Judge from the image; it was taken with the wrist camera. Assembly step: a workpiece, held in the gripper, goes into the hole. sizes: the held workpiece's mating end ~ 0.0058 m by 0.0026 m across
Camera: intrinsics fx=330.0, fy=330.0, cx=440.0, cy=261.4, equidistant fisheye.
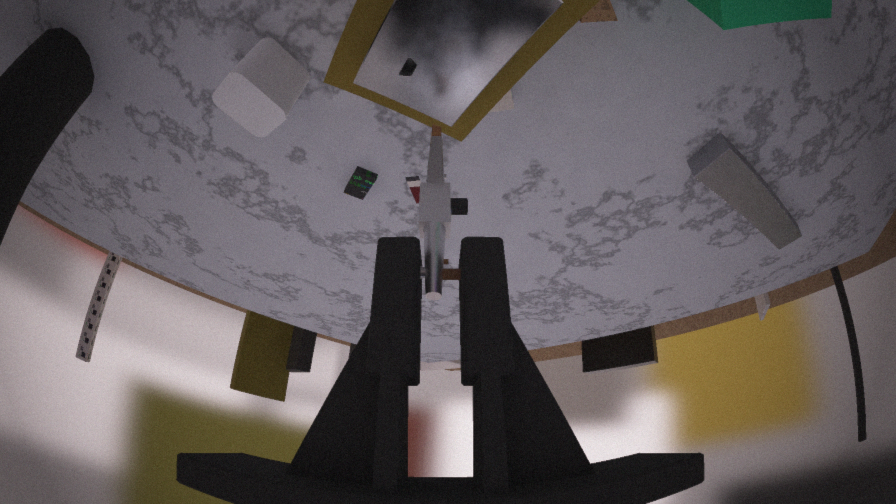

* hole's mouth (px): (408, 68)
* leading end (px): (436, 131)
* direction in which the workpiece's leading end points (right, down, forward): [0.01, -0.90, 0.43]
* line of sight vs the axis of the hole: 31°
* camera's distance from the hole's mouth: 9.6 cm
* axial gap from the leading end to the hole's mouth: 11.4 mm
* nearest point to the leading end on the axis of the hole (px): (402, 90)
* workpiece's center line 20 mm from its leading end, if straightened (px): (429, 185)
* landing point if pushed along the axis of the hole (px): (440, 108)

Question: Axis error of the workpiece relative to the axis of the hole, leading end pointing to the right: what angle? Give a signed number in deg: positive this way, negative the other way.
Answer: -4

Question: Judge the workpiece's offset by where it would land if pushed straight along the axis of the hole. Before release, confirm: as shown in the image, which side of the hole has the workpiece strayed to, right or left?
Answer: Right

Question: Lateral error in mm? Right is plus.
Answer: 11.2 mm

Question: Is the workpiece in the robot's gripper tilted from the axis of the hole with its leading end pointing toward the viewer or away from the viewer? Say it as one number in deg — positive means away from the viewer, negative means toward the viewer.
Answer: -1

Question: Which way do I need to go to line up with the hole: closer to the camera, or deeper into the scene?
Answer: Closer to the camera.

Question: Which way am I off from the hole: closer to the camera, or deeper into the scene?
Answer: Deeper into the scene.

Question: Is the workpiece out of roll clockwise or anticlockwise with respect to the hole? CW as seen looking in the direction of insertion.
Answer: anticlockwise
